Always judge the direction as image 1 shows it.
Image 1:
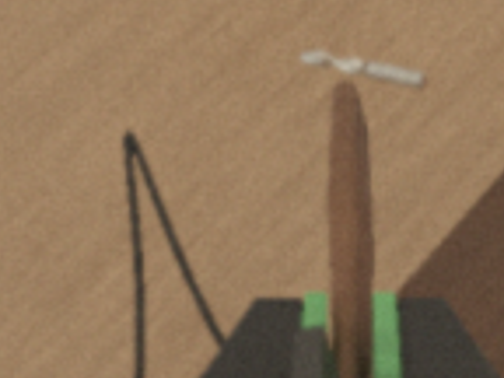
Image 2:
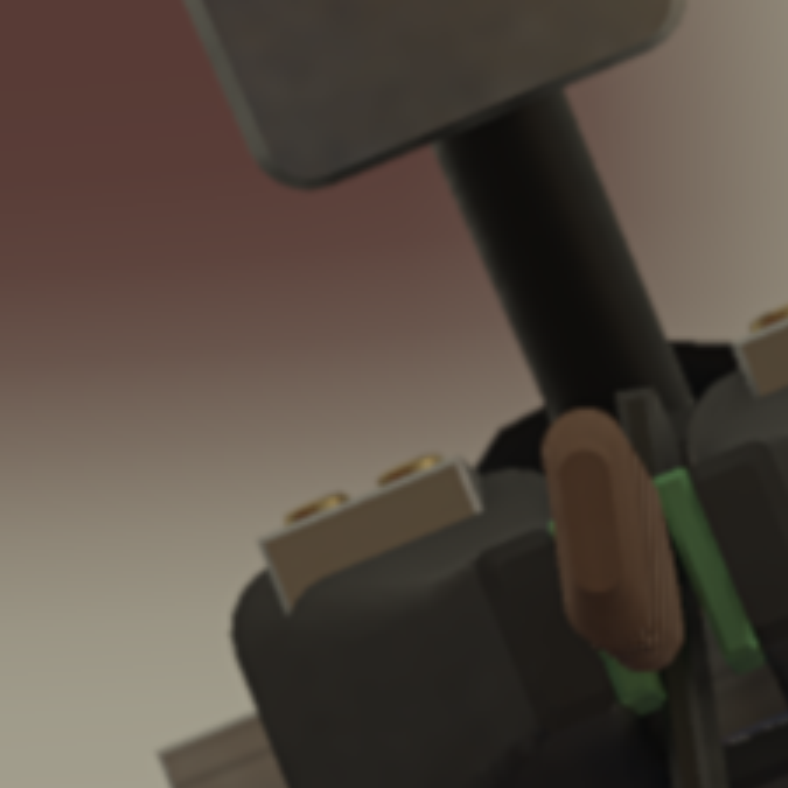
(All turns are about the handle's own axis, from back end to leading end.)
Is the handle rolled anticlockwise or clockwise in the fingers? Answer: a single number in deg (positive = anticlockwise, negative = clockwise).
+14
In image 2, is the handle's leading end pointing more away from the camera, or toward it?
toward
